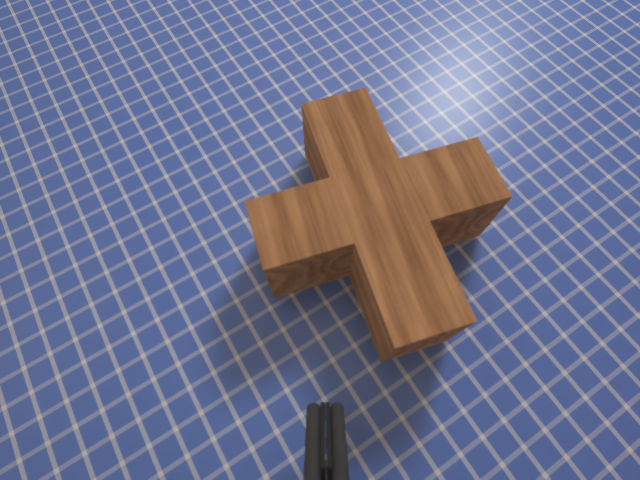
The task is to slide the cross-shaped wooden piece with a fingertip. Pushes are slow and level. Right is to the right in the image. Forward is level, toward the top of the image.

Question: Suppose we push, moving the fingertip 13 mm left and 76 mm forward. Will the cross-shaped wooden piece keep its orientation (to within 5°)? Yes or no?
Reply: No

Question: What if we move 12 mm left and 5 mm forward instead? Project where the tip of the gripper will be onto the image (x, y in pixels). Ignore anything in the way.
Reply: [286, 404]

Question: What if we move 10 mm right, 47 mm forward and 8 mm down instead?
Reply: [351, 277]
